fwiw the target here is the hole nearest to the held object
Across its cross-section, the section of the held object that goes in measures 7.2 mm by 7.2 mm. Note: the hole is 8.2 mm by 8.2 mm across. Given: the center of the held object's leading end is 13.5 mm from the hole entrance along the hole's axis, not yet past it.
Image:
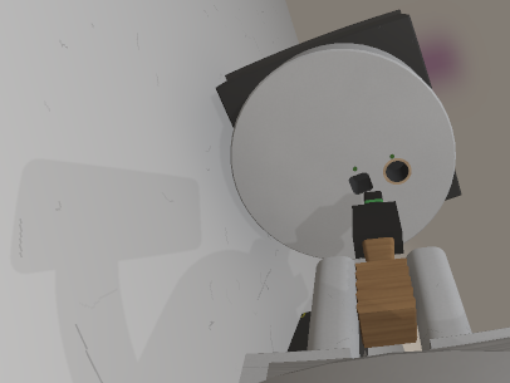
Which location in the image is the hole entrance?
(360, 183)
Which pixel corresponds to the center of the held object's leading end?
(373, 197)
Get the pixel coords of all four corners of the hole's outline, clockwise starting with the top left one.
(348, 178), (366, 172), (373, 188), (355, 194)
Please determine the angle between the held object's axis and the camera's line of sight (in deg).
26.0°
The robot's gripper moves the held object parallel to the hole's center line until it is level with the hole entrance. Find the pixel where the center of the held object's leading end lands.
(371, 184)
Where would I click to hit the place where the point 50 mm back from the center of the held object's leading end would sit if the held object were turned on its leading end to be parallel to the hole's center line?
(381, 272)
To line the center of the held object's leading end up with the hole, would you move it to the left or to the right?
Left
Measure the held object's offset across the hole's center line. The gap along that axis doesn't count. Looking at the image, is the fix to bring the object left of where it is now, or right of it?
The fix is to bring it left.
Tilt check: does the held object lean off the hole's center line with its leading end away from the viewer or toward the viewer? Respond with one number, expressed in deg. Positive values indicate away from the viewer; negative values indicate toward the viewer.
0.0
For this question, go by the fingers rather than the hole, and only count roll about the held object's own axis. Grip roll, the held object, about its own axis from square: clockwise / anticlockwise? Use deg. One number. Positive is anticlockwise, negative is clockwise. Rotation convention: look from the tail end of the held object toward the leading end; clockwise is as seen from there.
0.0
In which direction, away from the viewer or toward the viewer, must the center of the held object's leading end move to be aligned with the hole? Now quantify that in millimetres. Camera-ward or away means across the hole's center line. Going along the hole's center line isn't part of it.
Toward, 1 mm
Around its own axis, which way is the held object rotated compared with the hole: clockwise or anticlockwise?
Clockwise
